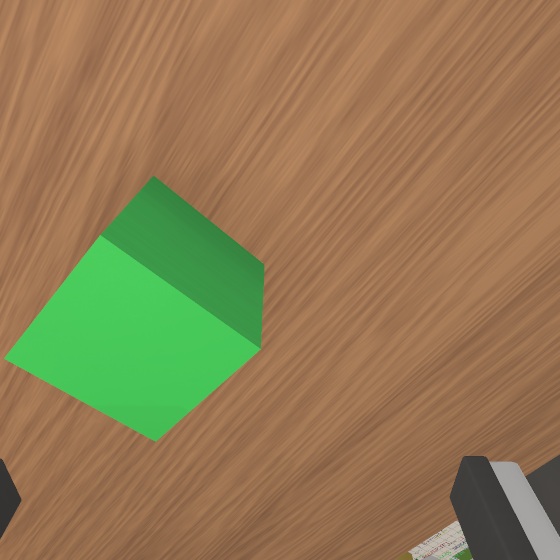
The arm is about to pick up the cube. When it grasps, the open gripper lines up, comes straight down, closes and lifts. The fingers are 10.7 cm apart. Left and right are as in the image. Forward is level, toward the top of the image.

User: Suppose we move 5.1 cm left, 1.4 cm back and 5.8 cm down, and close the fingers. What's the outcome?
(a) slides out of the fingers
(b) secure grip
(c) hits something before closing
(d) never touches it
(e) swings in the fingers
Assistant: a

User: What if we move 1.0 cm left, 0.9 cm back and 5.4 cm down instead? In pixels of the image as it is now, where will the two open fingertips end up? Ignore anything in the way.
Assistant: (72, 361) and (367, 361)

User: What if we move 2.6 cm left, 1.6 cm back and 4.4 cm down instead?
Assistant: (20, 397) and (326, 396)

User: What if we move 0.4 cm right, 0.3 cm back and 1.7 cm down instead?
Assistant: (65, 430) and (445, 429)
